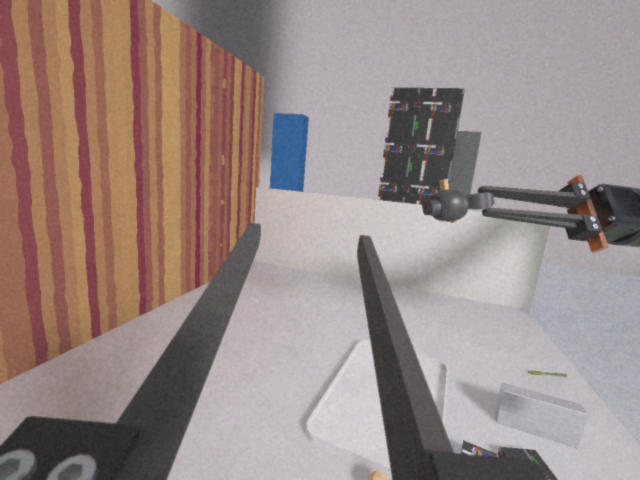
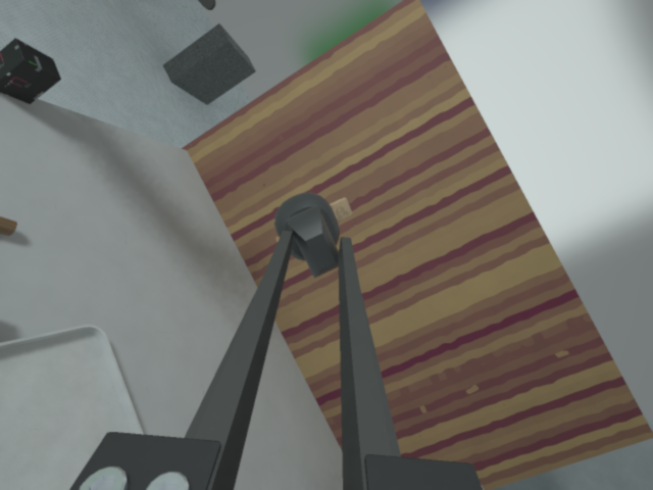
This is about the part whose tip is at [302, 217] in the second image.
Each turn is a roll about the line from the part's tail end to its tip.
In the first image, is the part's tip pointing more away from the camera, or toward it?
Toward

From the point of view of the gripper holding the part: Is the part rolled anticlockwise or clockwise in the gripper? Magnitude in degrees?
30° anticlockwise

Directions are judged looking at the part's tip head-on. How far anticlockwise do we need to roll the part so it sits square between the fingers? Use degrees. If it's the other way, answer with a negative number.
+30

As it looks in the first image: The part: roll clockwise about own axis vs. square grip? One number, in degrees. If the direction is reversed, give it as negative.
+30

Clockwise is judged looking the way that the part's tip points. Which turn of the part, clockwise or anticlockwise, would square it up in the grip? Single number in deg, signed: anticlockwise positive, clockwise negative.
-30
